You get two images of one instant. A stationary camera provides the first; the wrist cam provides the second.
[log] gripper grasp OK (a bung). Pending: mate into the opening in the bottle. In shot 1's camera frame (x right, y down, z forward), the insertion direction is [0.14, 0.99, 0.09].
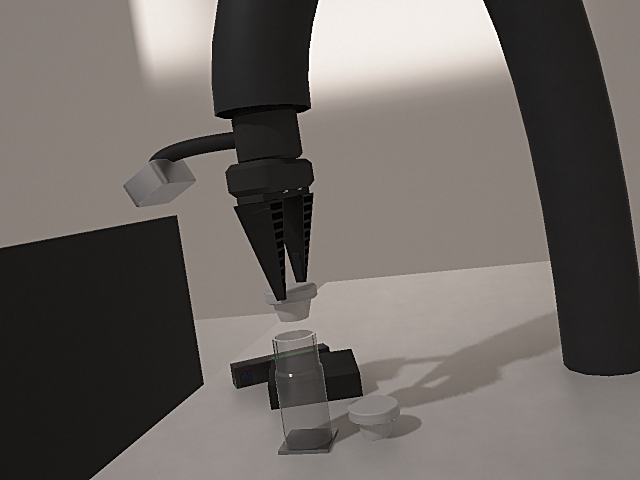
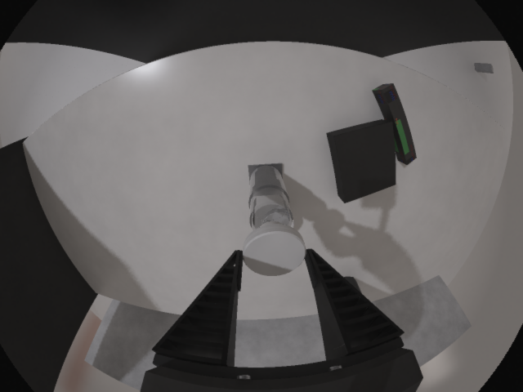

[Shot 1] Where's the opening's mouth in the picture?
(293, 335)
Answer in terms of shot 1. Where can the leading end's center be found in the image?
(294, 318)
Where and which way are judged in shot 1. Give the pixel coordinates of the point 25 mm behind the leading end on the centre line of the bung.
(290, 289)
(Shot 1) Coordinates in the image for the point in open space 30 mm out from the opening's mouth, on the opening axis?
(288, 300)
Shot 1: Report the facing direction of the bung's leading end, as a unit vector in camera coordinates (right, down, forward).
[0.14, 0.99, 0.09]
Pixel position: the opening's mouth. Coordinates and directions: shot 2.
(271, 220)
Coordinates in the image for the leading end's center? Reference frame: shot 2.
(272, 233)
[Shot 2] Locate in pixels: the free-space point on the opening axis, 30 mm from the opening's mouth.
(274, 243)
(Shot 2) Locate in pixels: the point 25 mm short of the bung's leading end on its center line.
(274, 255)
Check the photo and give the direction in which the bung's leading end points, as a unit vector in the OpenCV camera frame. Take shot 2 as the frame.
[0.00, -0.46, 0.89]
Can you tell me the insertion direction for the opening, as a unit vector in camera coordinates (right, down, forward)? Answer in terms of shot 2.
[0.00, -0.46, 0.89]
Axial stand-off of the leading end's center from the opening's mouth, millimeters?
14 mm
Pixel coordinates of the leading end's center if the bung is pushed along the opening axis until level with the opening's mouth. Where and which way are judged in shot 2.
(270, 223)
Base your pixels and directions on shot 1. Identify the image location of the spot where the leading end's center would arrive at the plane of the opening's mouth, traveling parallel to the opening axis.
(296, 334)
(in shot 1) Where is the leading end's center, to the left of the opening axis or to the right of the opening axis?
Right
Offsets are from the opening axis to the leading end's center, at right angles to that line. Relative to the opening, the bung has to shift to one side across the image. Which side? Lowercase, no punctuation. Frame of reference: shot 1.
left
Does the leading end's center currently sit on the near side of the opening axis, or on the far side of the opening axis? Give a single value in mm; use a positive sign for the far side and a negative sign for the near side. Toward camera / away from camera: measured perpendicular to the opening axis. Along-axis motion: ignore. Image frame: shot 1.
-1
